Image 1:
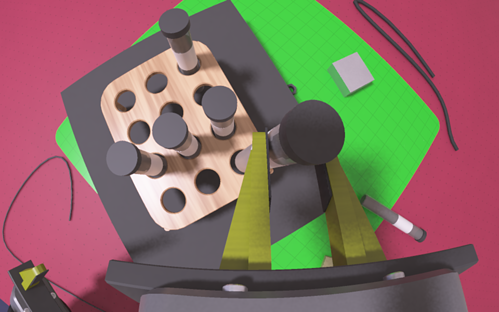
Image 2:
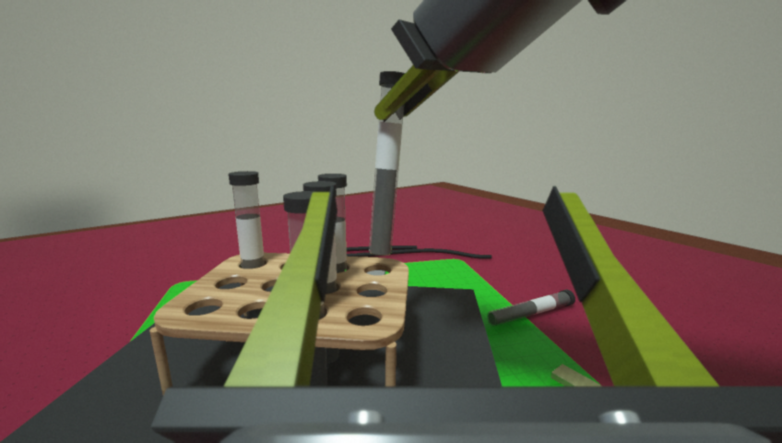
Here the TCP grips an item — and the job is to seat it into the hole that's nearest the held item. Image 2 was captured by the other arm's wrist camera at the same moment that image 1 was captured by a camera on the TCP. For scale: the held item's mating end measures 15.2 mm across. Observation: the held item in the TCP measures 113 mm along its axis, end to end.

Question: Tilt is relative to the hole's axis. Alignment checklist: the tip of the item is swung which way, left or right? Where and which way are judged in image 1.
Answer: left
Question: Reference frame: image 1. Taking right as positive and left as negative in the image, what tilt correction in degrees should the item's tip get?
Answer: 7°
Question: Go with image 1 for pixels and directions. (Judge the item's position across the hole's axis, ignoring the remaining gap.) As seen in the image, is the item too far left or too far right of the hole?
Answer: Too far right
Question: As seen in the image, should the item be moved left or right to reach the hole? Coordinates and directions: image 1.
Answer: Left
